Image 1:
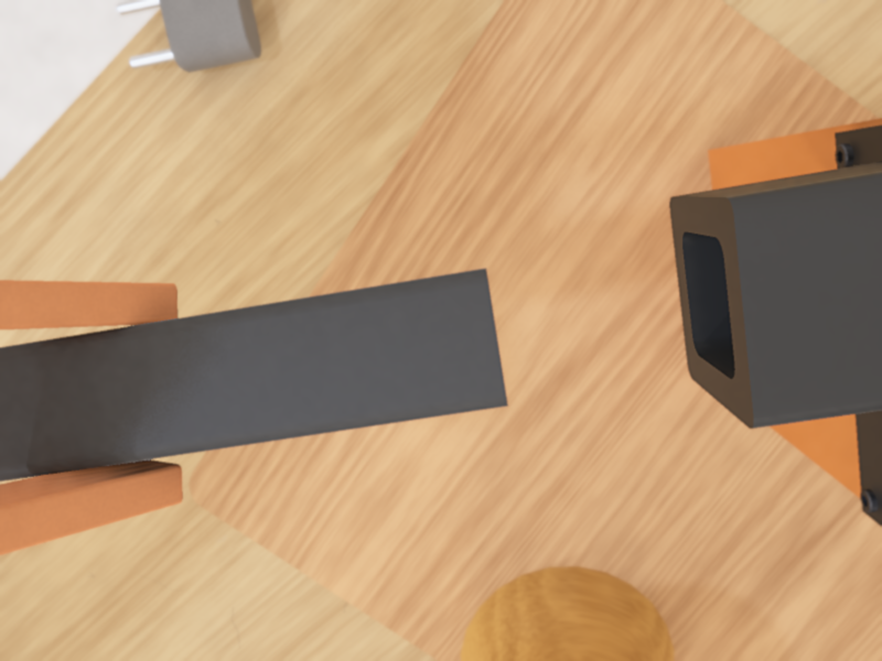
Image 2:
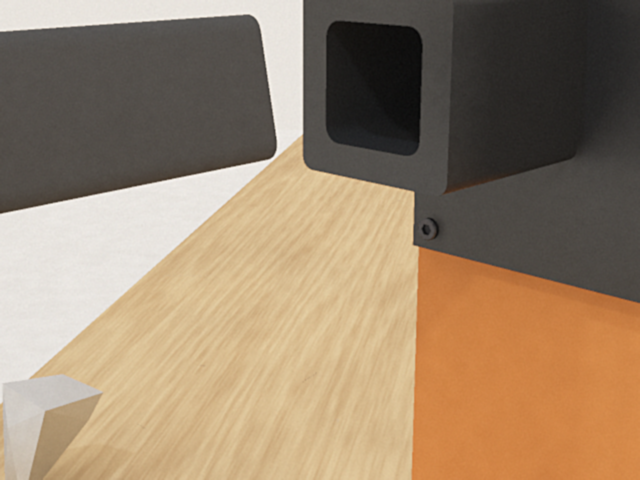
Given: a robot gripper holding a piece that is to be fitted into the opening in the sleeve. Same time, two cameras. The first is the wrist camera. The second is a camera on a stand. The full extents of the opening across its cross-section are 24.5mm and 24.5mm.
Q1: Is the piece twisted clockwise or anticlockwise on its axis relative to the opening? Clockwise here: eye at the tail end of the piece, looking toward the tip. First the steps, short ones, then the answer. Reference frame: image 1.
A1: Across its tip, its midline runs from [487, 272] to [507, 402]
Matched to the opening, that would run from [487, 272] to [507, 399]
So it's rolled about 11° anticlockwise
Final answer: Anticlockwise

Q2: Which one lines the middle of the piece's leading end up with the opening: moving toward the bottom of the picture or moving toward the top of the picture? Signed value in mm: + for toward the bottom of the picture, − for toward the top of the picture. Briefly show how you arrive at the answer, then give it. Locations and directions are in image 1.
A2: Tip at [497, 337], opening at [706, 301]
Gap along the axis ≈ 38.1 mm
Pushed straight in, it lands at [711, 303]
Its miss has a component of 2.9 px toward the bottom of the picture
Scale that way ≈ 5.61 px/mm
Offset = 2.9 / 5.61 = 0.5 mm
Final answer: -0.5

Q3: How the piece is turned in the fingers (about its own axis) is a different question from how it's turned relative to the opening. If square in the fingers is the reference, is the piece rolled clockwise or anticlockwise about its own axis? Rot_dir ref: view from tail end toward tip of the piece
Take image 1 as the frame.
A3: Anticlockwise

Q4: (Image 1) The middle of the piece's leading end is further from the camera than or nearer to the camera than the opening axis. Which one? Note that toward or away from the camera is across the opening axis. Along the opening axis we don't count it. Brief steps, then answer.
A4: Image 1: tip at [497, 337], opening at [706, 301]
Image 2: tip at [221, 93], opening at [371, 87]
Let g be the gap along the axis, d the offset away from image 1's camera, and s the offset downward in image 1
s ≈ 0.5 mm
In image 1 it looks 36.0 mm out along the axis: 0.96 g + 0.27 d = 36.0
In image 2 it looks -2.8 mm across the axis (down is positive): 1.0 d + 0.02 s = -2.8
Solving: g = 38.3 mm, d = -2.8 mm
Final answer: Nearer
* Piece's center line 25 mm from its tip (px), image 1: [361, 358]
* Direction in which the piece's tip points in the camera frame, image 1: [0.99, -0.16, -0.07]
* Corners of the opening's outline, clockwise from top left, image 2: [326, 19], [423, 26], [419, 158], [325, 141]
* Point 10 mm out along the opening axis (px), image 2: [336, 92]
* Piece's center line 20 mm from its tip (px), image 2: [123, 106]
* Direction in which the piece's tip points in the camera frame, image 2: [0.69, -0.20, 0.69]
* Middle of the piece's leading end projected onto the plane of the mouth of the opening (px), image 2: [371, 72]
